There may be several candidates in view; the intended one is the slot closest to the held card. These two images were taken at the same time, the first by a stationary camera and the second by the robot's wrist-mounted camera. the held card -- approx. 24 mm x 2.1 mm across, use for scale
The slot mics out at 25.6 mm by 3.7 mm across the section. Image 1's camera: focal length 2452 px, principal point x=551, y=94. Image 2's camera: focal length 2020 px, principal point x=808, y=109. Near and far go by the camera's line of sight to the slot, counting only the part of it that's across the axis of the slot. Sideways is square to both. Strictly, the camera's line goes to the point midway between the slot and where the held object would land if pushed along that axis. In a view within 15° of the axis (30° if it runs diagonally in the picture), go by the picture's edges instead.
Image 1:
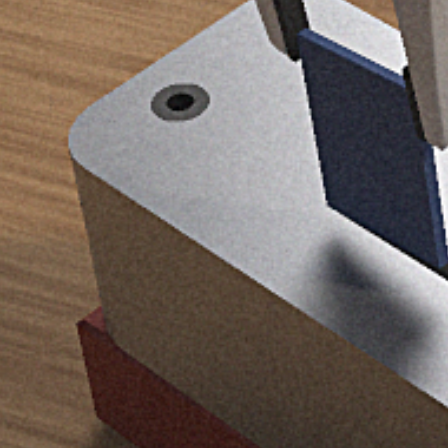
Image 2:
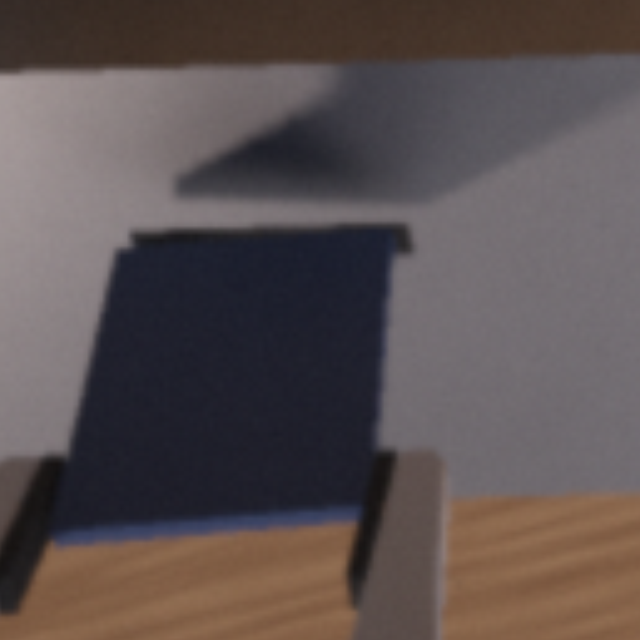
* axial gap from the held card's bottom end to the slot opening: 4.3 mm
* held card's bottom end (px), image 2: x=256, y=244
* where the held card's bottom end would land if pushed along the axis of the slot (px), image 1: x=389, y=254
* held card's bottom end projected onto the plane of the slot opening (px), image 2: x=266, y=213

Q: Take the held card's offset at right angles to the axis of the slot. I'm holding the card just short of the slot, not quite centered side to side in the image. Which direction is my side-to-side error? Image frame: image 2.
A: Leftward.
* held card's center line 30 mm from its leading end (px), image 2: x=215, y=506
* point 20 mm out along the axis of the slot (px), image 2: x=223, y=402
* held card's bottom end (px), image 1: x=387, y=234
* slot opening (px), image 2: x=270, y=242
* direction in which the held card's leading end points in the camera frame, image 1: [0.09, 0.80, 0.59]
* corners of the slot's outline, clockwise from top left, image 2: x=126, y=232, x=407, y=223, x=413, y=253, x=136, y=261
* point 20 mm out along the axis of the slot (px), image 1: x=398, y=143
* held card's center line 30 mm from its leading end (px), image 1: x=360, y=70

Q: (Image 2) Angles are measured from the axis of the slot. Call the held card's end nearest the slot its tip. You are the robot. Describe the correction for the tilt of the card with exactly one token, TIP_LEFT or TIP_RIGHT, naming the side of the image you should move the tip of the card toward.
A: TIP_RIGHT

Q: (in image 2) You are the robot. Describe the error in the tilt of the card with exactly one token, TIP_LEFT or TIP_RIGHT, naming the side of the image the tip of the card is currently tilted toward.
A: TIP_LEFT
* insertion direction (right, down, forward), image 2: [-0.01, -0.62, 0.79]

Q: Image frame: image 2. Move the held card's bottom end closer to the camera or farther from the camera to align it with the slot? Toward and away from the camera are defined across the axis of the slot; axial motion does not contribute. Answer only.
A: farther
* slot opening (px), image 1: x=407, y=242

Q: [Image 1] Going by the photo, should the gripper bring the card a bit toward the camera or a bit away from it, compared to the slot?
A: A bit away from the camera, 2.2 mm.

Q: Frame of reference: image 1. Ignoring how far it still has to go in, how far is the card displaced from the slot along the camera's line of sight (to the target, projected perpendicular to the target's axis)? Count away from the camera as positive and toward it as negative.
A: -2.2 mm
